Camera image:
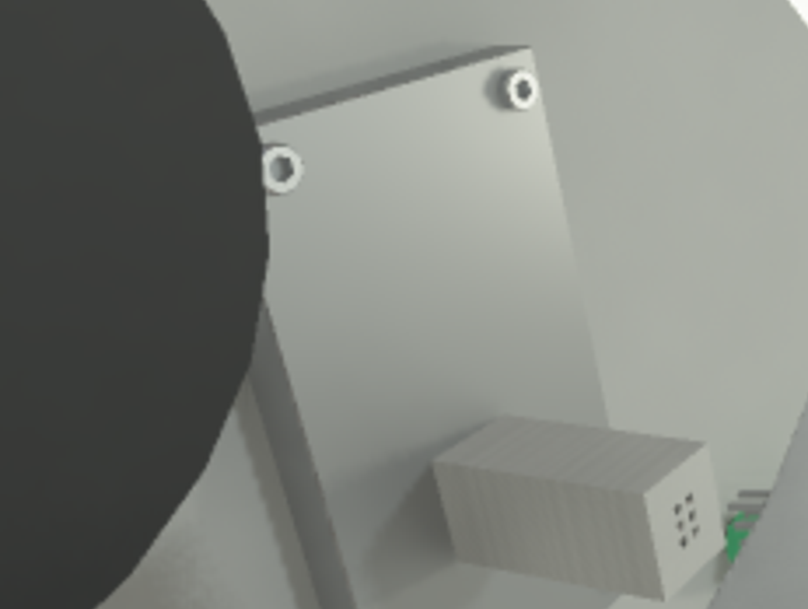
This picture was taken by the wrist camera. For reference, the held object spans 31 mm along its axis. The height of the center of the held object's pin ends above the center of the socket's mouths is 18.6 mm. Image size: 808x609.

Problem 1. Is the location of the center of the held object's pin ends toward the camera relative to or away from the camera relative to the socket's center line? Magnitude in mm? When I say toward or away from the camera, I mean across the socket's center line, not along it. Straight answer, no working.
16 mm toward
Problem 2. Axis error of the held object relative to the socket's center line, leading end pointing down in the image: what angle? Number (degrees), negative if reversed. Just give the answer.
9.6
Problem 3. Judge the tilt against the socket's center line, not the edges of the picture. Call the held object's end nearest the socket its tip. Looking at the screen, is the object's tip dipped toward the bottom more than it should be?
Yes
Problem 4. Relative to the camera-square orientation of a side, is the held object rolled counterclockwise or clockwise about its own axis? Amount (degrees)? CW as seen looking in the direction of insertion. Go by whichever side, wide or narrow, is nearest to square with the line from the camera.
Can't tell exactly from this view: probably between 17.0° counterclockwise and 49.0° counterclockwise. I'd look again from closer, or from another side.
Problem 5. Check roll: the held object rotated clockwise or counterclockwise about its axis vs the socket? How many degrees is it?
Can't tell exactly from this view: probably between 14.0° clockwise and 19.0° counterclockwise. I'd look again from closer, or from another side.
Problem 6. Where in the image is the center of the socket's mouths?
(686, 520)
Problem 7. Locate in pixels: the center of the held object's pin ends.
(740, 518)
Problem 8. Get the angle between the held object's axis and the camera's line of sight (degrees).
58.0
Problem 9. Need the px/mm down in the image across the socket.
7.6
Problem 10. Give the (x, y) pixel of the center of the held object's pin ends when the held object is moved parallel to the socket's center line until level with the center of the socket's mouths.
(614, 498)
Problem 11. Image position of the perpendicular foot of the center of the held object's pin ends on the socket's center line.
(804, 540)
